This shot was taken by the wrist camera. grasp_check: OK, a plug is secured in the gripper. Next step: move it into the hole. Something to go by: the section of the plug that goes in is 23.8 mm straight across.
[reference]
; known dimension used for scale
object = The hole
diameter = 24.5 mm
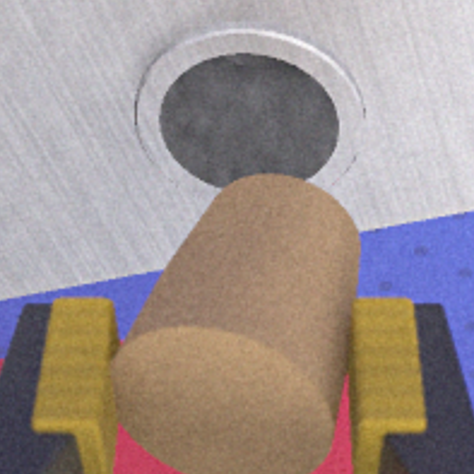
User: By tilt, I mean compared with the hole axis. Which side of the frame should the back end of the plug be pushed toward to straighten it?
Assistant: Right
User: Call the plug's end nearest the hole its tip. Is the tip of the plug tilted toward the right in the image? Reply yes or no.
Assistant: yes
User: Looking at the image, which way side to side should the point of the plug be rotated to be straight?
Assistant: Left
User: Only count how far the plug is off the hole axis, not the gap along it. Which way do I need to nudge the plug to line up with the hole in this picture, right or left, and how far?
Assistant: Left, 5.7 mm
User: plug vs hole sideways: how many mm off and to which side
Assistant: 5.7 mm, right
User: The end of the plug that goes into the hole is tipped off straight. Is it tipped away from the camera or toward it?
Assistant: away
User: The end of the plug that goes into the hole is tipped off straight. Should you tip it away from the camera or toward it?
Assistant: toward
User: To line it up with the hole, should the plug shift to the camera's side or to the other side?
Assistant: the camera's side
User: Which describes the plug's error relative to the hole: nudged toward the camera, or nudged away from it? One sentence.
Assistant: It's nudged away from the camera.
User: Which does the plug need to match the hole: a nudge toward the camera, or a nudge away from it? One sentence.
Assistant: It needs a nudge toward the camera.
